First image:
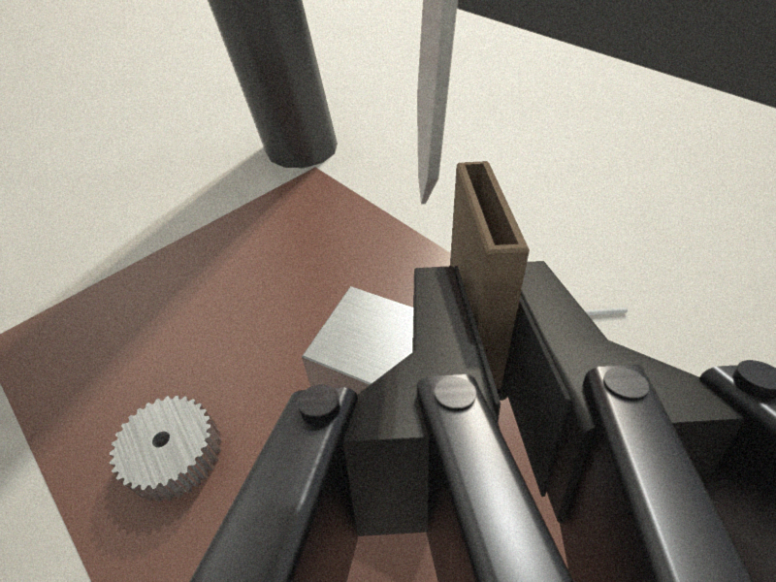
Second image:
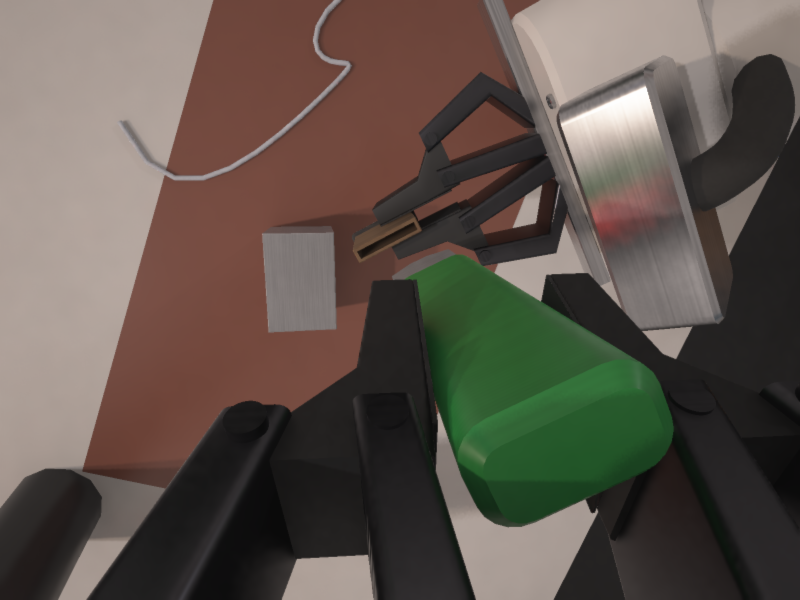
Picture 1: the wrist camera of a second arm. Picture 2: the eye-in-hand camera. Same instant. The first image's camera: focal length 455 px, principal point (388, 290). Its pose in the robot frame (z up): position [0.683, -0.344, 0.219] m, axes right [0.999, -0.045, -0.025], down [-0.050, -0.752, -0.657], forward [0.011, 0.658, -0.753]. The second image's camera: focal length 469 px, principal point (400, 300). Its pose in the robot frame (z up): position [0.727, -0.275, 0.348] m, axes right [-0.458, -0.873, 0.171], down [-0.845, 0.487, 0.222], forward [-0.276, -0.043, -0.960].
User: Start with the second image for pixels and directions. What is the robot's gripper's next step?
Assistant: Tilt the held putty knife's rear end 4° down in the image, pivoting on its leading end. Turn it 2° counterclockwise, as seen from its rear end. Move the held putty knife 11 mm left and 7 mm up in the image. Then slide it straight in.

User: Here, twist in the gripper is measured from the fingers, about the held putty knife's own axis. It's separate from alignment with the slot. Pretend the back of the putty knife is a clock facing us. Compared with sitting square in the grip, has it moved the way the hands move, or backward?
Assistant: It has moved backward, 24°.

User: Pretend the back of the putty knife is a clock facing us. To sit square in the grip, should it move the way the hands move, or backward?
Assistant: It should move the way the hands move, 24°.
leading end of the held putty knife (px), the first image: (421, 189)
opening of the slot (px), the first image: (488, 199)
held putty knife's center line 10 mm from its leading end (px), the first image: (427, 115)
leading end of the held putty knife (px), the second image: (418, 260)
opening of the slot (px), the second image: (387, 240)
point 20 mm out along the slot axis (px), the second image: (389, 250)
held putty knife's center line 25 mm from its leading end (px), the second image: (427, 272)
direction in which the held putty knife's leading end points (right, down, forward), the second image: [-0.08, -0.22, 0.97]
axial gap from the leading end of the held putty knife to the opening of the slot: 6 mm
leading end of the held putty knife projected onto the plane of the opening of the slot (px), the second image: (416, 257)
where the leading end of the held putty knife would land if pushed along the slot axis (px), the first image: (421, 227)
